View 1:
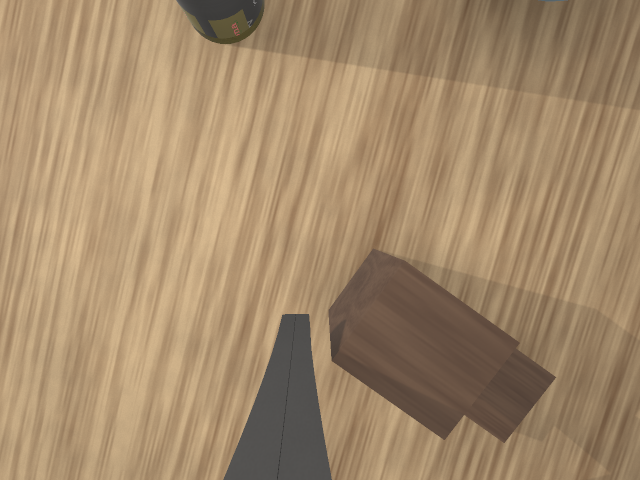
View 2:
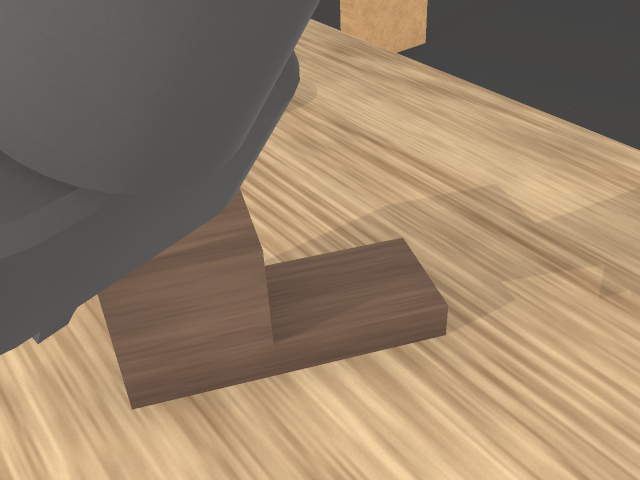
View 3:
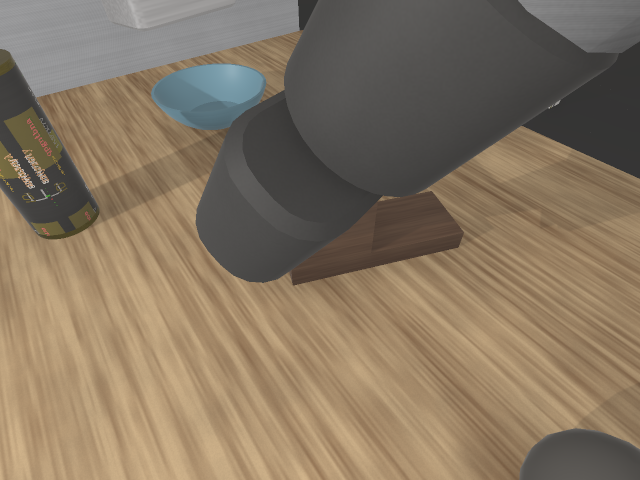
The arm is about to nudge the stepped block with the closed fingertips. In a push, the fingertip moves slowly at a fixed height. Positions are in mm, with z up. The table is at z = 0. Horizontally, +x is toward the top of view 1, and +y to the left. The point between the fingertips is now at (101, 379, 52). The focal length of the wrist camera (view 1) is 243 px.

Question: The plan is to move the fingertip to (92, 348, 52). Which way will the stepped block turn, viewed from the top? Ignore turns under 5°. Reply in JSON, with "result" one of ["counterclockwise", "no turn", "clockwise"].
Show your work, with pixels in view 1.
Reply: The push goes from (296, 319) to (361, 337).
In view 1, it goes mostly right.
The center of mass is at (421, 335). Projected to the push's height, it's at (442, 358).
The push's line passes through the center of mass.
Pushing right, through the center of mass, slides it with almost no turn.
Answer: {"result": "no turn"}

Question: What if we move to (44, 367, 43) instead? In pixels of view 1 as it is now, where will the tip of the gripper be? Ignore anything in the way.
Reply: (322, 417)

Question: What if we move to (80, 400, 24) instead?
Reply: (268, 336)
